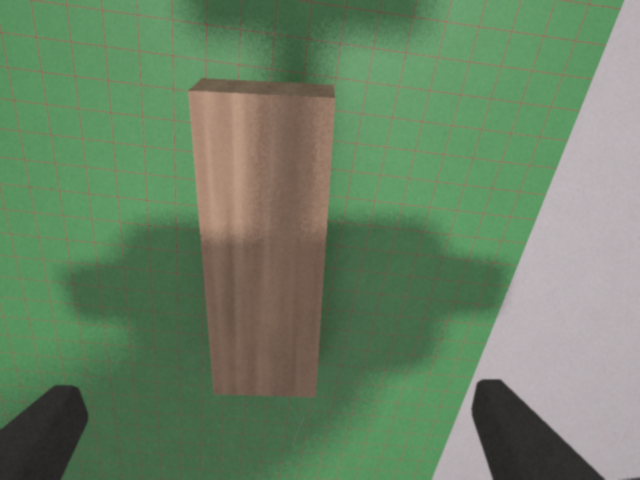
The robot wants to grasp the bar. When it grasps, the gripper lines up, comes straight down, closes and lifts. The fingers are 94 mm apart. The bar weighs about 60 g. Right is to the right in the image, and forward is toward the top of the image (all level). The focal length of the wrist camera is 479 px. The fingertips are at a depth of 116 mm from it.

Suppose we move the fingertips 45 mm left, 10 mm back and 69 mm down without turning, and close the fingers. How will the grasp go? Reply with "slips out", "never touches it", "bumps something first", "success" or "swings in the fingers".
bumps something first

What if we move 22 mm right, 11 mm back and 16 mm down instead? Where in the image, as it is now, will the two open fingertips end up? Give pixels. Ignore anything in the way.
(197, 383) and (530, 379)

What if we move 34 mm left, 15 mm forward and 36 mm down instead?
(7, 268) and (331, 264)

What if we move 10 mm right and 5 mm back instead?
(128, 414) and (510, 408)
